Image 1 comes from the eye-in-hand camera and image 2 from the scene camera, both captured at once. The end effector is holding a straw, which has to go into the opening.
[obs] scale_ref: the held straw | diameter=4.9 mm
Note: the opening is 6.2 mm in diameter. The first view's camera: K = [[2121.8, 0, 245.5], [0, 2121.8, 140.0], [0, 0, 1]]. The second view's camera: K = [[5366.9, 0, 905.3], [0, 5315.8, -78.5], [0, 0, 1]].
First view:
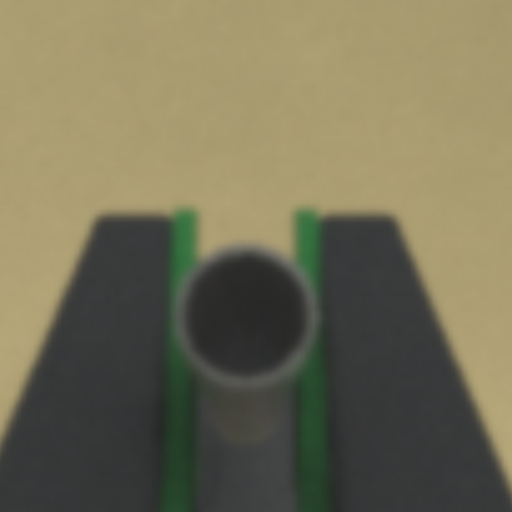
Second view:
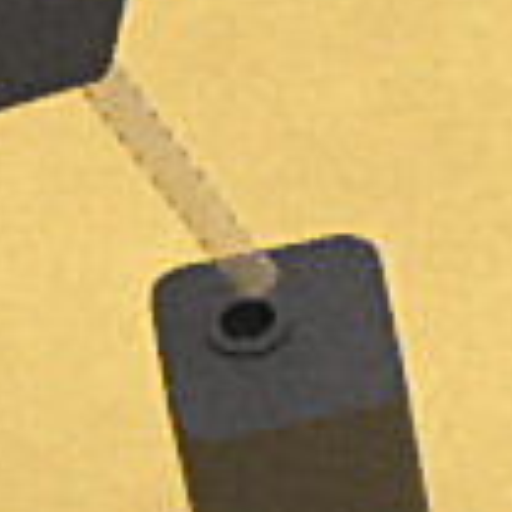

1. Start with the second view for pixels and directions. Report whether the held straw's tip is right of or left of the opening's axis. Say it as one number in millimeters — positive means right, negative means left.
2
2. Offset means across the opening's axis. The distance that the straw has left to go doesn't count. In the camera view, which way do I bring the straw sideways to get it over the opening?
To the left
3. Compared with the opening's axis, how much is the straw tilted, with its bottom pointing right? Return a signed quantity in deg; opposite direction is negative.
19
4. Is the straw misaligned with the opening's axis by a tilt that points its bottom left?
No
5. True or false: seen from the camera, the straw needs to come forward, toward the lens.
False
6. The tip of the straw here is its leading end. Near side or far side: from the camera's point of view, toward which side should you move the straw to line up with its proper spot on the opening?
Far side
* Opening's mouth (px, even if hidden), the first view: (157, 460)
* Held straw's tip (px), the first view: (245, 410)
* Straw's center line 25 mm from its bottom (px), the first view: (245, 394)
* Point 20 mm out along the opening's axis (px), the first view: (187, 367)
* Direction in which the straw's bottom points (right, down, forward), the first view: [0.00, 0.17, 0.99]
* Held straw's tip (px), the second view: (257, 281)
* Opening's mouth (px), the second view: (247, 319)
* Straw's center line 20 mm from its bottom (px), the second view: (172, 171)
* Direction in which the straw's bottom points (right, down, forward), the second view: [0.37, 0.64, 0.67]
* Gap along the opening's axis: 11 mm
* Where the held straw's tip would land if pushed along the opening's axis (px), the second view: (270, 347)
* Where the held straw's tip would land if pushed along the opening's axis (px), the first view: (226, 459)
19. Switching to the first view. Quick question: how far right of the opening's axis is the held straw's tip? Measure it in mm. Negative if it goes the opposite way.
5
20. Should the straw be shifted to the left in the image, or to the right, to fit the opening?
It should be shifted to the left.
